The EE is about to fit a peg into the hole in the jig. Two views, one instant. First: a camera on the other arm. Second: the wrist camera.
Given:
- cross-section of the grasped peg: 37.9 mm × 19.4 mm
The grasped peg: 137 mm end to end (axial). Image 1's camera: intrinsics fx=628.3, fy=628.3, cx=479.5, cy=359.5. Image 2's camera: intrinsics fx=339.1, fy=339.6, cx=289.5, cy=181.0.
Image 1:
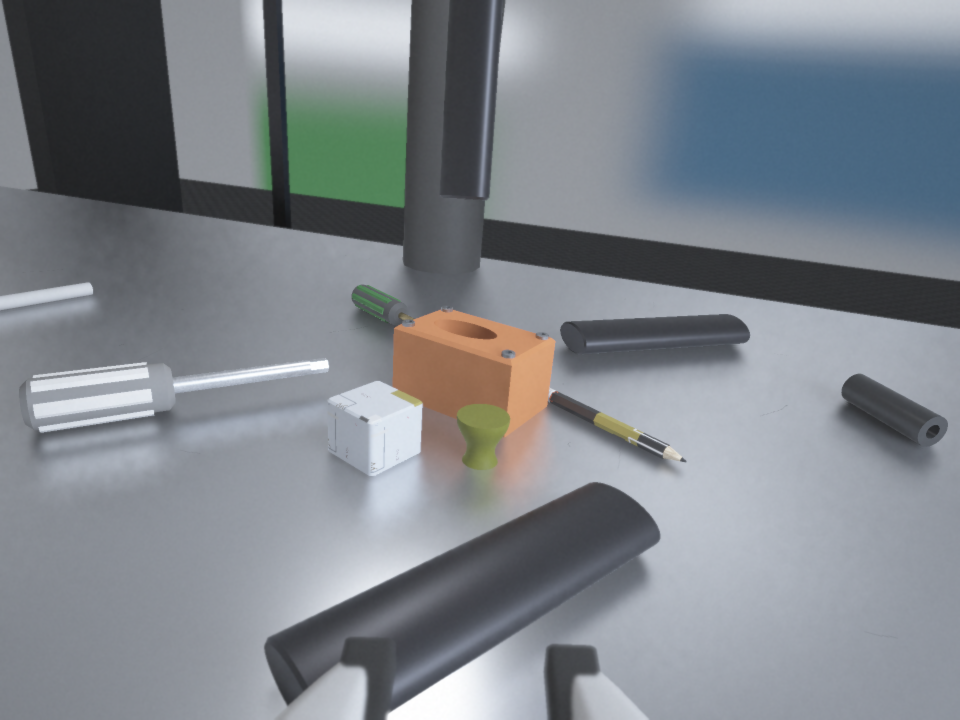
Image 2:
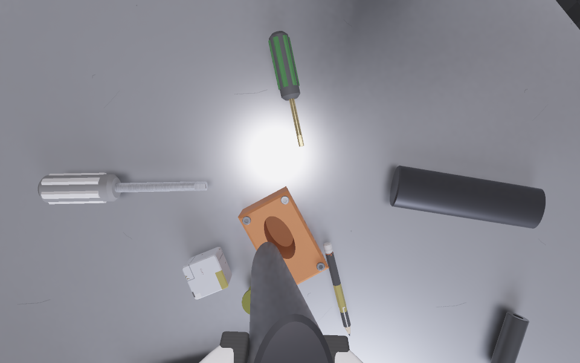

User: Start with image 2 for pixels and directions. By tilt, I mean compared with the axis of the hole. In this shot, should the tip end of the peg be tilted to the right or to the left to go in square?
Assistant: It should be tilted to the right.

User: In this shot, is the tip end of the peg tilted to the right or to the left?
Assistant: It's tilted to the left.

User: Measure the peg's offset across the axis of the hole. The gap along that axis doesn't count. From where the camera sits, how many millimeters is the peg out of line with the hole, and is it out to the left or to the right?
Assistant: 8 mm, to the left

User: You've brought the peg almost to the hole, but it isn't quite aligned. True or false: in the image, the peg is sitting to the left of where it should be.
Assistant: True

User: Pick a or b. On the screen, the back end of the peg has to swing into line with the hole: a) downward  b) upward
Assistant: a

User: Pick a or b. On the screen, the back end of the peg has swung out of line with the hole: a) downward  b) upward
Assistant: b

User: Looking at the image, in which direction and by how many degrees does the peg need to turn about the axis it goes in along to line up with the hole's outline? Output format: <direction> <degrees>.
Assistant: counterclockwise 30

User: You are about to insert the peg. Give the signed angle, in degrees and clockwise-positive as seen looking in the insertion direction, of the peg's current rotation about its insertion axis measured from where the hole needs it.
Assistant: +30°

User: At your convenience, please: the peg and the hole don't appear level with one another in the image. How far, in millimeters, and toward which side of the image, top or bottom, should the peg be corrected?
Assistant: Toward the top, 5 mm
